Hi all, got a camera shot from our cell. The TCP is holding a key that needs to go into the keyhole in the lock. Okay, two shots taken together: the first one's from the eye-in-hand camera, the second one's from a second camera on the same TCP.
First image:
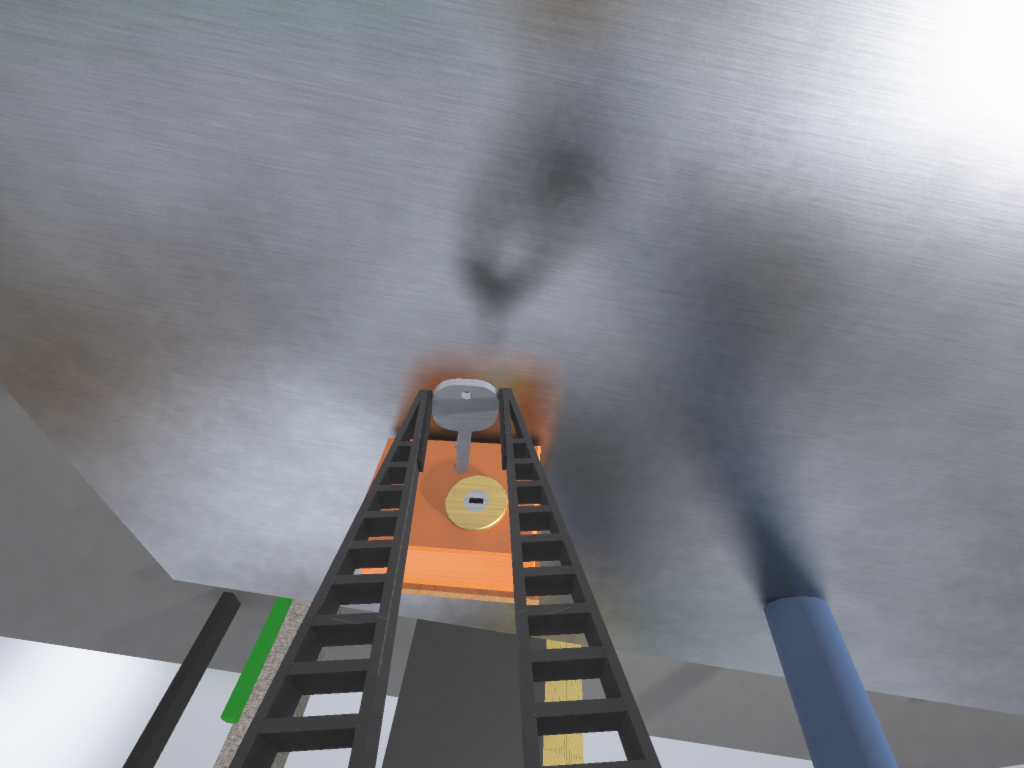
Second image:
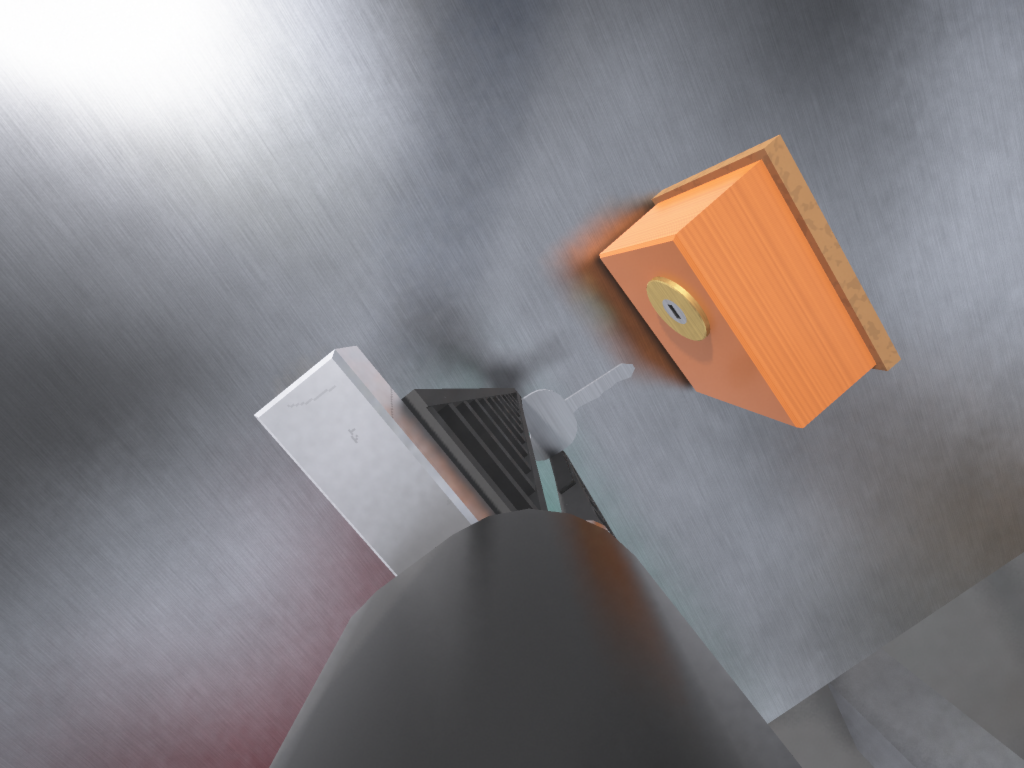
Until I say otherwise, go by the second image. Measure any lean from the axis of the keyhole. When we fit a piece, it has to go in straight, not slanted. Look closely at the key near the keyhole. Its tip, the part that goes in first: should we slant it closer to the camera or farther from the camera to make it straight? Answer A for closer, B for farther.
A
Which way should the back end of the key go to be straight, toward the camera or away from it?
Away from the camera, by 3°.
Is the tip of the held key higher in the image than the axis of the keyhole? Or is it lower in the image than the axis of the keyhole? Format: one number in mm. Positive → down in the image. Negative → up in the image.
5.1
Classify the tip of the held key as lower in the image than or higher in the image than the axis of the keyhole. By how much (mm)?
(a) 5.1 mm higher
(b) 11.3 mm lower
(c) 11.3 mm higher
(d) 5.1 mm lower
d
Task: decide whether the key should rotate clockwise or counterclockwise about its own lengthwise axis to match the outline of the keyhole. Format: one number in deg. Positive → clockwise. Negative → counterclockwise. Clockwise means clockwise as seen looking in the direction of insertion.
9
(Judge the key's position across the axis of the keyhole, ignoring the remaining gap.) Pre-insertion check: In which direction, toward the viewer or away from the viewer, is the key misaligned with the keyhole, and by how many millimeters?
Toward the viewer, 1.1 mm
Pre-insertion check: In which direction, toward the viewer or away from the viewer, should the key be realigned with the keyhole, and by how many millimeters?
Away from the viewer, 1.1 mm
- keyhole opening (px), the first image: (476, 500)
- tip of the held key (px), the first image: (460, 471)
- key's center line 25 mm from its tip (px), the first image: (463, 434)
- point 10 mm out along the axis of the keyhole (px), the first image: (474, 488)
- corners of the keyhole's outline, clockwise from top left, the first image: (469, 497), (483, 498), (482, 503), (468, 502)
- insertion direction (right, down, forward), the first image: [0.03, 0.75, 0.67]
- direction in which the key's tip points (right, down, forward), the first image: [-0.13, 0.73, 0.67]
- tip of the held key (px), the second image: (632, 366)
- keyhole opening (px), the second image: (674, 311)
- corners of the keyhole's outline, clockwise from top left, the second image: (667, 304), (671, 304), (681, 318), (677, 318)
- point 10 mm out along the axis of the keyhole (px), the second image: (654, 328)
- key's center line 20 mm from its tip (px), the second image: (588, 394)
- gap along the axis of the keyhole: 26.1 mm
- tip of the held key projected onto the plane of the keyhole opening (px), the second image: (684, 320)
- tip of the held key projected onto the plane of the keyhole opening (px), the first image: (466, 505)
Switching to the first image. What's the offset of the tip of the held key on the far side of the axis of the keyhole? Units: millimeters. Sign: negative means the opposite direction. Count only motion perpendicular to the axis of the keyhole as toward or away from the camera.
-1.6
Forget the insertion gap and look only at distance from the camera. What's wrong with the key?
Too close to the camera.
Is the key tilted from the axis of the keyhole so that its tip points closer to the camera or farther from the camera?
farther
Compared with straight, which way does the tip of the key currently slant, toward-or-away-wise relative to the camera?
Away from the camera
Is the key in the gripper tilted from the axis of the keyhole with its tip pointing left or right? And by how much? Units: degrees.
8 degrees left
